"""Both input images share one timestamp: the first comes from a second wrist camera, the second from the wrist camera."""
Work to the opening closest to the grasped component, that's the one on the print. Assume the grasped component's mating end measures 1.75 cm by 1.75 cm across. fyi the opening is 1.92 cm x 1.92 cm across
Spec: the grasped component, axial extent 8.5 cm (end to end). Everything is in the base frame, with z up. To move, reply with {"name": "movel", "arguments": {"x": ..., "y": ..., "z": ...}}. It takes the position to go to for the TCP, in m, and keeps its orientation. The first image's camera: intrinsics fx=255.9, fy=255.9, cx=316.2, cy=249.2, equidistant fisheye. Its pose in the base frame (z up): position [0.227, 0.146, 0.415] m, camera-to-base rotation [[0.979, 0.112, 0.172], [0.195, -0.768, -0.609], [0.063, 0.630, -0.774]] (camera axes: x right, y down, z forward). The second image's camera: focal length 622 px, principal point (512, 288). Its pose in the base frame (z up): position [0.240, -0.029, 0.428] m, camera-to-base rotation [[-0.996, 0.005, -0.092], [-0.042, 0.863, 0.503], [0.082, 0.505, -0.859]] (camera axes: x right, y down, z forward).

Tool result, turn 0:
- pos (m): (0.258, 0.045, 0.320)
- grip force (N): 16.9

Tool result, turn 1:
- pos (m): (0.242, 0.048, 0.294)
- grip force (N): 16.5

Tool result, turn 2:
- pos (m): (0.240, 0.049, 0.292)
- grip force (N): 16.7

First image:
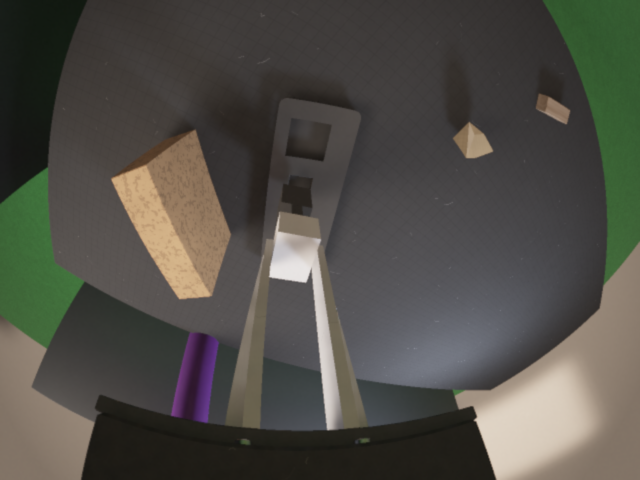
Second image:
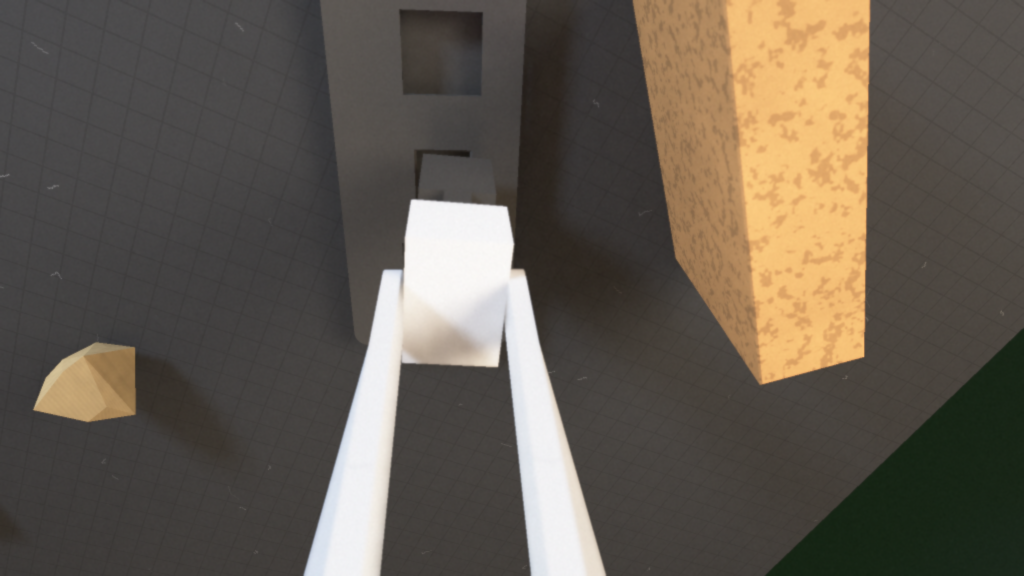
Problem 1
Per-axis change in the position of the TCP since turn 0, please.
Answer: (-0.018, 0.004, -0.028)
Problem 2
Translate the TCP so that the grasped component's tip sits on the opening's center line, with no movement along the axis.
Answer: {"name": "movel", "arguments": {"x": 0.244, "y": 0.052, "z": 0.292}}
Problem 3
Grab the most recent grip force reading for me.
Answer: 16.7 N
